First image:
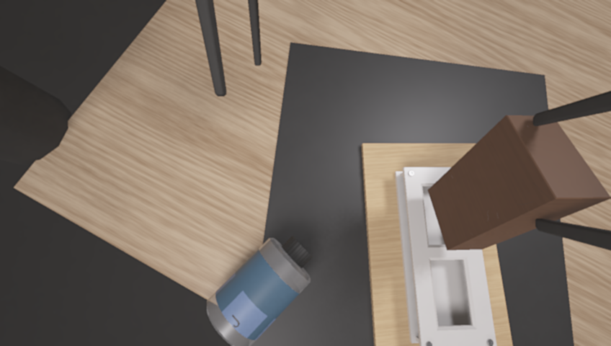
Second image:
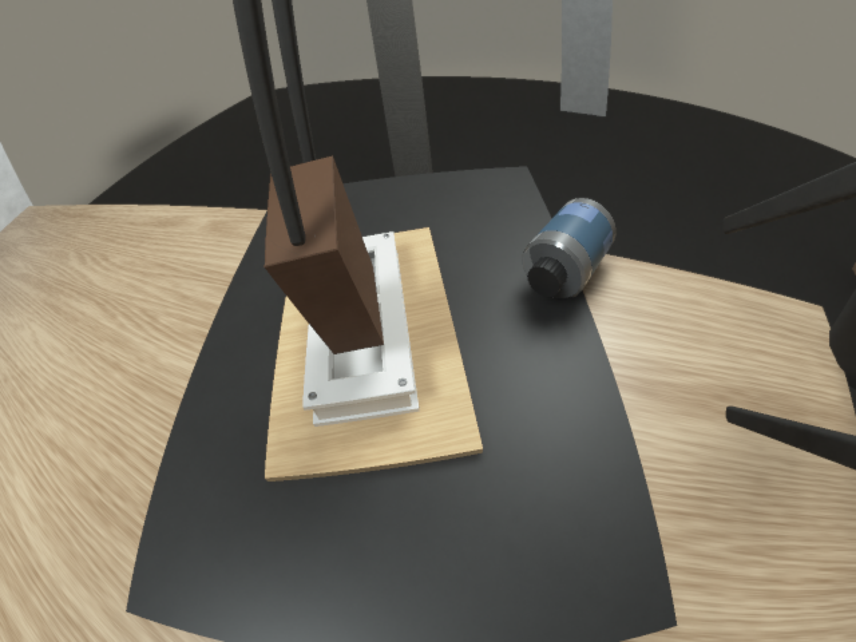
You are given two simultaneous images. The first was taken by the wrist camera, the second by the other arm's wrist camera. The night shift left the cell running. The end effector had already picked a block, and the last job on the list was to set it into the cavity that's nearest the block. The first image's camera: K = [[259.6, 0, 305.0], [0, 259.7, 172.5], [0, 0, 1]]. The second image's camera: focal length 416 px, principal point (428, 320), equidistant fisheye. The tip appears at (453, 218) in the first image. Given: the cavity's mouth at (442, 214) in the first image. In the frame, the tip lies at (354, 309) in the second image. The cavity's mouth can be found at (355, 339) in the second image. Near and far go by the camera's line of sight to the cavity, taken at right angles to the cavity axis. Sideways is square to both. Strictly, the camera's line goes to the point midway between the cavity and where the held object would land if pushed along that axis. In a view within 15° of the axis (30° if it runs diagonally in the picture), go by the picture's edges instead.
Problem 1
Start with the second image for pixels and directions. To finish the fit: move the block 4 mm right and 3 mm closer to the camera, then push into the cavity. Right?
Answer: No. That move goes the wrong way. Tilt the block's rear end 6° right and 18° farther from the camera, pivoting on its tip. Shift the block 4 mm left and 3 mm closer to the camera. Then push it straight in.

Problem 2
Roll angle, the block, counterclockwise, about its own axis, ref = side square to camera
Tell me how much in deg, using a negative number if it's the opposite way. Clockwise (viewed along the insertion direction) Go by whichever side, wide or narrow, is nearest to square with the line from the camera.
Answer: -20

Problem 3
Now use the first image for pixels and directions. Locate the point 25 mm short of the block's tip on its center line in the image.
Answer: (474, 204)

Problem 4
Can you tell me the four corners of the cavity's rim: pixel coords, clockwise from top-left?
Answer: (423, 185), (454, 185), (462, 244), (429, 245)

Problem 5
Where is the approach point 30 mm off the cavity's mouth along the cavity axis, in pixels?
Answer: (466, 211)

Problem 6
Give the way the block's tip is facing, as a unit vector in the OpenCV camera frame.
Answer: [-0.08, 0.51, 0.85]

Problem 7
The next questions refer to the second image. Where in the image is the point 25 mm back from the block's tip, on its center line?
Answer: (342, 286)

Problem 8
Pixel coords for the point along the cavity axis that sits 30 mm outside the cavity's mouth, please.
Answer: (342, 300)

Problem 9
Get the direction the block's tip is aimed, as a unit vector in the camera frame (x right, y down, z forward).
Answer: [0.09, 0.42, 0.90]

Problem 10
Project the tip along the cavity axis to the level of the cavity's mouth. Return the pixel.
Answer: (362, 333)

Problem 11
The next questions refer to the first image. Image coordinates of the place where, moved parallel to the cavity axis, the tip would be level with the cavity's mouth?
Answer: (438, 219)

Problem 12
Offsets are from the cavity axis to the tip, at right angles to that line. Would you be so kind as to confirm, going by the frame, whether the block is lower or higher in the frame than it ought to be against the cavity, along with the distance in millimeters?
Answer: Lower, 4 mm

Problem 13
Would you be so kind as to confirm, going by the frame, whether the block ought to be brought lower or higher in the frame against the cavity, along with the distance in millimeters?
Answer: Higher, 4 mm
